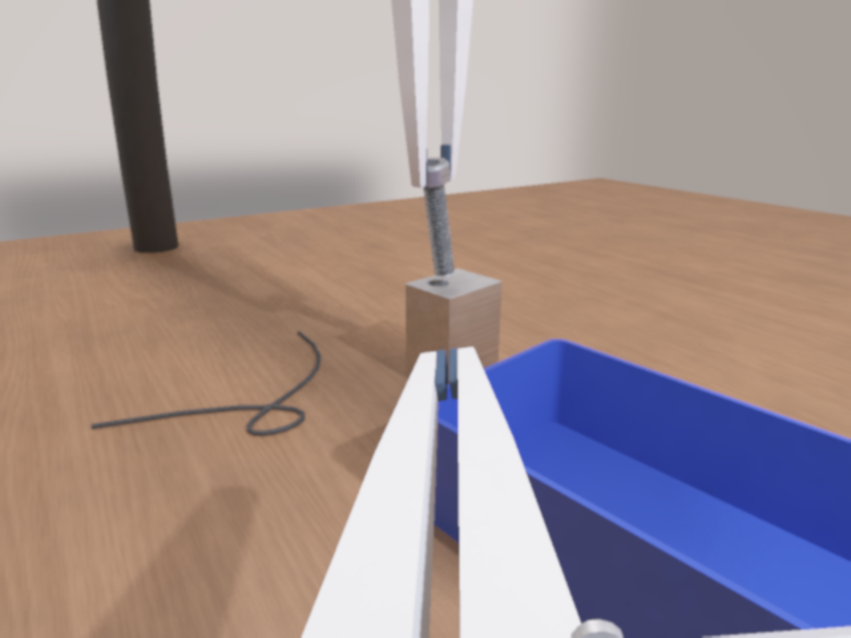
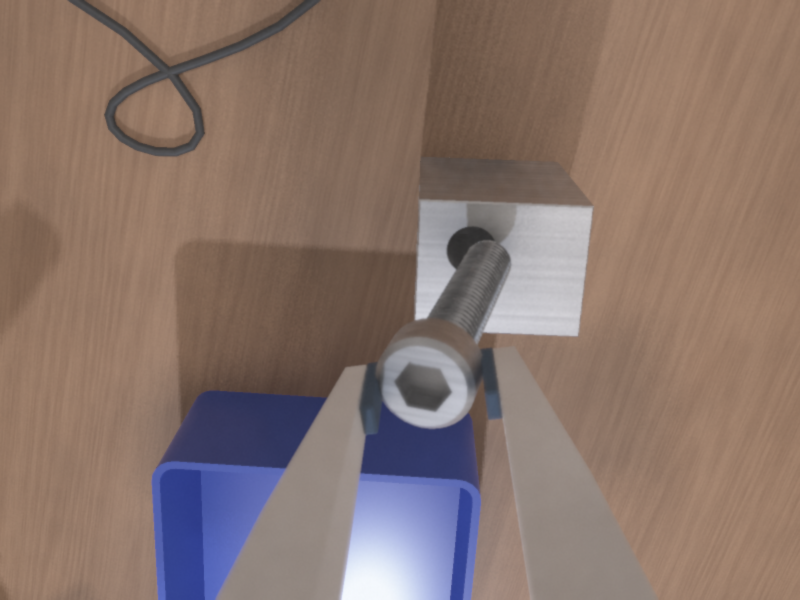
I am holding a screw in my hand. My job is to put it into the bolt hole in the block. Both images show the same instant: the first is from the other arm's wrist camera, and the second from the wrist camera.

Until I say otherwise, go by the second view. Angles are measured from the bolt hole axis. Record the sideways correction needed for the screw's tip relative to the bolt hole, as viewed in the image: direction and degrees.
Left, 14.7°
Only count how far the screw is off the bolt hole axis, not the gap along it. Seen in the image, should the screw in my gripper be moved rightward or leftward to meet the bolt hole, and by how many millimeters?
Leftward, 3.5 mm
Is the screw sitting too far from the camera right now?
Yes
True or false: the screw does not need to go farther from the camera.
True
